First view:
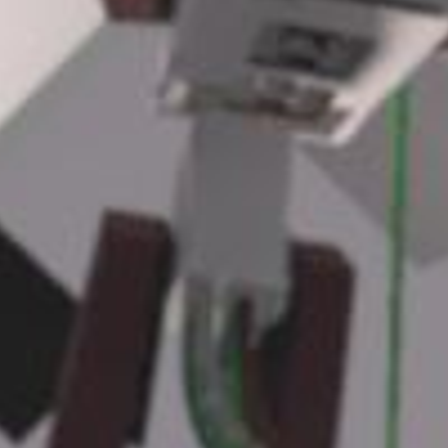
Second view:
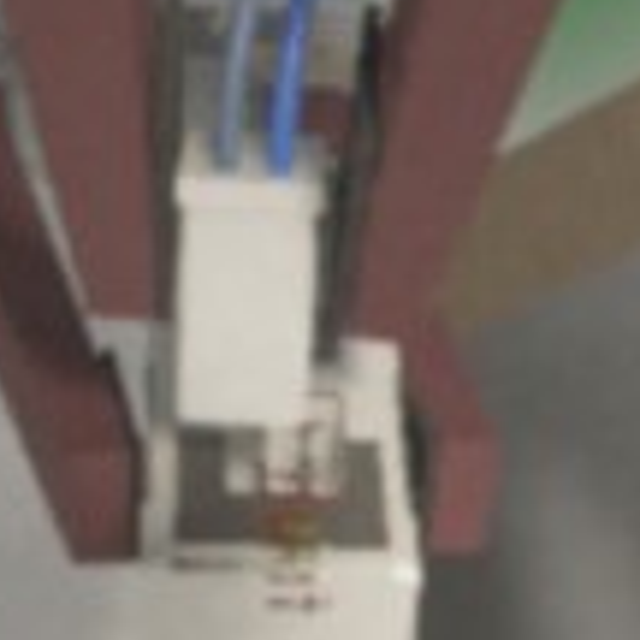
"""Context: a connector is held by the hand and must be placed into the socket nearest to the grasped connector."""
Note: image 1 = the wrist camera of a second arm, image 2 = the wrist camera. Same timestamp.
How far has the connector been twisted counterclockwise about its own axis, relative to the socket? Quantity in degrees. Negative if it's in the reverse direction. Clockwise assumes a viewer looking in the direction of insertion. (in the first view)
-4

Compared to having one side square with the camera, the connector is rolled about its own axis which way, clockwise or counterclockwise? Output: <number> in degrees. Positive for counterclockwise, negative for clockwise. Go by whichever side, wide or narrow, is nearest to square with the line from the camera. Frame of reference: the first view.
-10

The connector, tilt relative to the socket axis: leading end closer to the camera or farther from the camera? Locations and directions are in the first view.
Farther

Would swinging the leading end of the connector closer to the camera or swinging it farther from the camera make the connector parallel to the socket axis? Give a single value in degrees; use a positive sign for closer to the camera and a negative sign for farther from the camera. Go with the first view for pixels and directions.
18

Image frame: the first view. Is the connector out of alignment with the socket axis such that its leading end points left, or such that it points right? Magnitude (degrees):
2° left

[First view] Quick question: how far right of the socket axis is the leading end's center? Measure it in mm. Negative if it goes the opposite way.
-4.6

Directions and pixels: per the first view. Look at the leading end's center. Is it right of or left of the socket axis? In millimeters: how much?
4.6 mm left

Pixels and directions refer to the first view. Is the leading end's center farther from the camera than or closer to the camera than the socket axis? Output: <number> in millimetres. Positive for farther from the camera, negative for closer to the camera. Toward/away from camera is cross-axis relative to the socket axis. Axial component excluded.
1.0

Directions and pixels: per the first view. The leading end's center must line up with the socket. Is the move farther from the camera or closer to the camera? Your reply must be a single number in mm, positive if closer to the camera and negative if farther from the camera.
1.0
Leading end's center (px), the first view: (233, 150)
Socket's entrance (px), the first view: (279, 99)
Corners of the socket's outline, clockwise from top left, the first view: (238, 73), (341, 91), (316, 122), (223, 106)
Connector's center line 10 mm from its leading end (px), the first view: (226, 229)
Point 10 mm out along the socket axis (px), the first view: (269, 187)
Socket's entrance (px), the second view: (287, 440)
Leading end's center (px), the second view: (243, 394)
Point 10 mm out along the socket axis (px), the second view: (296, 350)
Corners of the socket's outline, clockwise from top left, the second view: (225, 386), (344, 391), (352, 497), (227, 492)
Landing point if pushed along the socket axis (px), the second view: (240, 449)
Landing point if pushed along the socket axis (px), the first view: (239, 96)

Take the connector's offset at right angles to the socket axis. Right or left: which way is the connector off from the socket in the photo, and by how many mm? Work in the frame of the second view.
Left, 4.3 mm

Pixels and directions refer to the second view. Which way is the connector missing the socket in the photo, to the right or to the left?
It's missing it to the left.

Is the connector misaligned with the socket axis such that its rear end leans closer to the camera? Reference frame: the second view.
No
